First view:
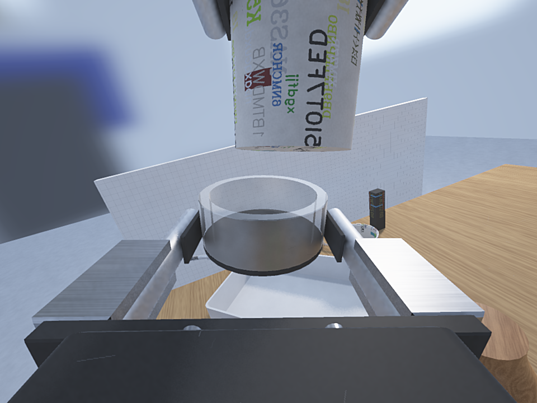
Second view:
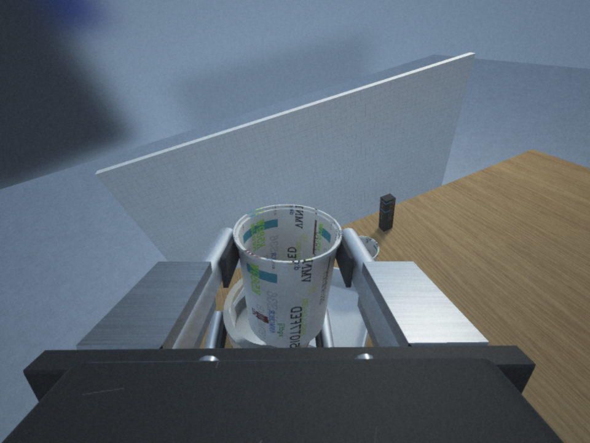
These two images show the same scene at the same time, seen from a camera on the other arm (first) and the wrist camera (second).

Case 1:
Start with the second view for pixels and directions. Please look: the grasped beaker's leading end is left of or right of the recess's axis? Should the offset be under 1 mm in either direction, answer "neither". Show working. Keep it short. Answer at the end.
Leading end at (286, 311), recess at (270, 304)
Gap along the axis ≈ 27.8 mm
Pushed straight in, it lands at (286, 330)
Its miss has a component of 15.5 px right
Scale that way ≈ 1.3 px/mm
Offset = 15.5 / 1.3 = 11.9 mm
=> right

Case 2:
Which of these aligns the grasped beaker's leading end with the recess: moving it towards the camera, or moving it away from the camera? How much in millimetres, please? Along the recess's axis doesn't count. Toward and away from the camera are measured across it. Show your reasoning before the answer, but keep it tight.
The second view: leading end at (286, 311), recess at (270, 304)
The first view: leading end at (291, 149), recess at (263, 191)
Let g be the gap along the axis, d the offset away from the second view's camera, and s the offset to the right in the second view
s ≈ 11.9 mm
In the second view it looks -5.8 mm out along the axis: 0.5 g + 0.87 d - 0.05 s = -5.8
In the first view it looks 19.0 mm out along the axis: 0.94 g + 0.33 d + 0.01 s = 19.0
Solving: g = 27.8 mm, d = -22.0 mm
=> 22.0 mm away

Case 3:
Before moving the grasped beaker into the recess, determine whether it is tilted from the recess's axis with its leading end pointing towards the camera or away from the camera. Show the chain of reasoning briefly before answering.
Leading end at (286, 311)
50 mm back along its center line: (287, 251)
If it were straight, that would be at (287, 264)
The difference has a component of 14.0 px away from the camera
At about 1.42 px/mm, that's 14.0 / 1.42 = 9.9 mm
Its back end leans asin(9.9 / 50) = 11° that way, so its leading end points towards the camera
=> towards

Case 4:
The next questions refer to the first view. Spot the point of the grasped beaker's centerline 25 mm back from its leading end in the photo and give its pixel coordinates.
(293, 89)

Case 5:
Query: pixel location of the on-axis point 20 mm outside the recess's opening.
(263, 157)

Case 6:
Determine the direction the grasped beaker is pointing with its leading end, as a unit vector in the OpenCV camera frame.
[-0.01, 0.98, 0.18]

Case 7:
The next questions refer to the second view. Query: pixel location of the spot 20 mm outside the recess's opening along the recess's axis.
(268, 290)

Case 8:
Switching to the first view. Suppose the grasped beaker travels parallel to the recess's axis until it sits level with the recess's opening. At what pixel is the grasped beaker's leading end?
(289, 206)
